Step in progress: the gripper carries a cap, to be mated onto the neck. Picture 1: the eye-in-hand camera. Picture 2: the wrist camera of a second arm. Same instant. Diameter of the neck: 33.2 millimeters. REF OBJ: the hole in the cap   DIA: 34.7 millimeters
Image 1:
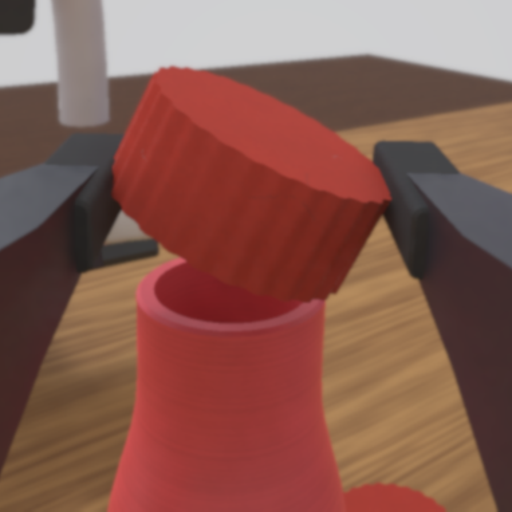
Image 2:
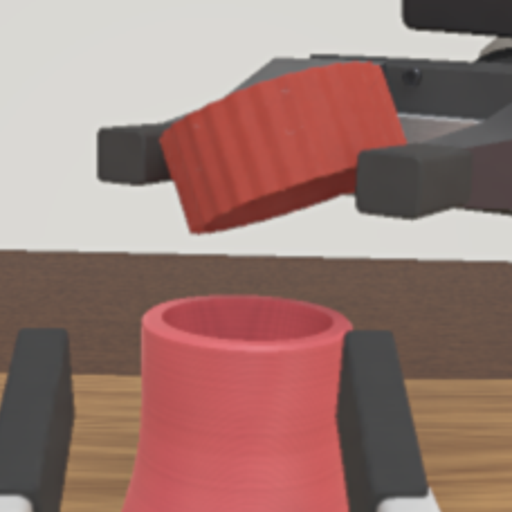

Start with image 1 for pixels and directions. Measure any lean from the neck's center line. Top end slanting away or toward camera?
toward
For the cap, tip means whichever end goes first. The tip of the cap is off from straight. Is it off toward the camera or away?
away
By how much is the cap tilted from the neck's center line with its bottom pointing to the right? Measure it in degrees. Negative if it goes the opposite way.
-25
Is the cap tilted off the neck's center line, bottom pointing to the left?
yes
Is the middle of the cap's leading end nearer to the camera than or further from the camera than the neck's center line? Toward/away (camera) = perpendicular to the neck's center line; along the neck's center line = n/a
nearer
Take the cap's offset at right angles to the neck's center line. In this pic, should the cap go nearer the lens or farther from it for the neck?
Farther
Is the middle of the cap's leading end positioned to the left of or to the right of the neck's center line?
left
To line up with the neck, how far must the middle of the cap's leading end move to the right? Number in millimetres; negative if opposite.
0.8
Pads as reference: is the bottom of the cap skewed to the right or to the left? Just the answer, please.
left
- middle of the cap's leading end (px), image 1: (228, 221)
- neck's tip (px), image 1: (231, 286)
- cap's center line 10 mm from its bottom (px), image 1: (257, 165)
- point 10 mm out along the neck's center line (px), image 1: (232, 233)
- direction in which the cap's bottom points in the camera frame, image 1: [-0.45, 0.86, 0.23]
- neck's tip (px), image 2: (247, 318)
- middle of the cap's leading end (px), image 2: (301, 197)
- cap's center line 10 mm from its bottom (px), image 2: (282, 141)
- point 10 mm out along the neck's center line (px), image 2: (249, 255)
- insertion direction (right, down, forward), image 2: [-0.03, 0.98, 0.20]
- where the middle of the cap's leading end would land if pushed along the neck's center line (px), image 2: (296, 301)
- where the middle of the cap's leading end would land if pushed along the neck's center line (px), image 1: (226, 327)
